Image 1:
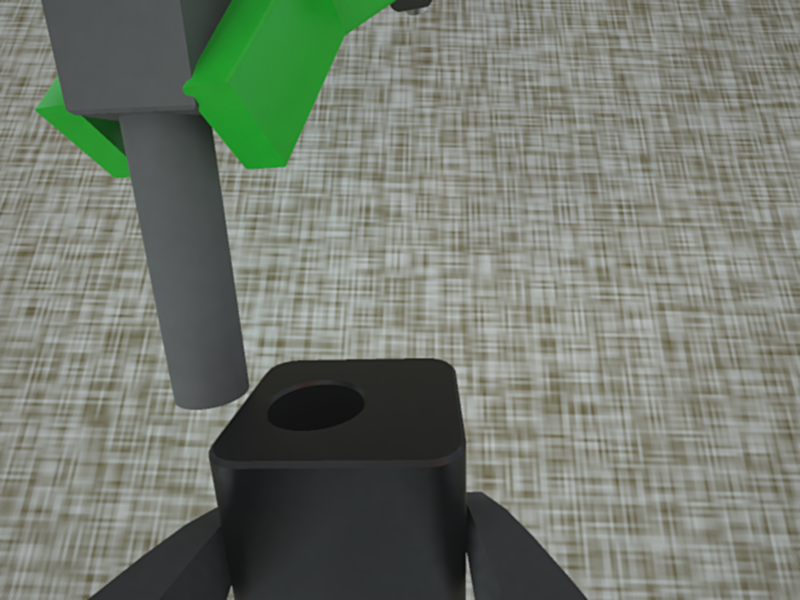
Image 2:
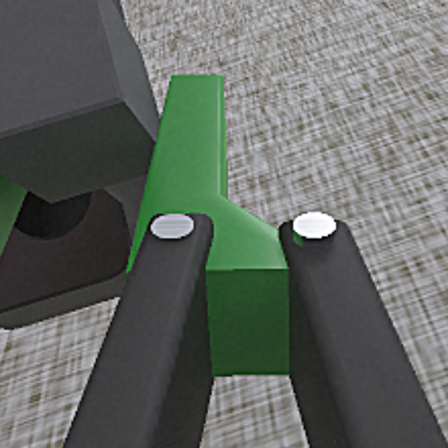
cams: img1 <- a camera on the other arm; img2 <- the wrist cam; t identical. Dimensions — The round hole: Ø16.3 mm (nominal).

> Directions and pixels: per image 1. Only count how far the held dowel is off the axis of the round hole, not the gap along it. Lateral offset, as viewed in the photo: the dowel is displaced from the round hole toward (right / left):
Left
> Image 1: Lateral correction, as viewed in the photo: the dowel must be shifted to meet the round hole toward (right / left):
Right
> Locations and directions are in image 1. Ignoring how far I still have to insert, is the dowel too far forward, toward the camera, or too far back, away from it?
It's too far back.
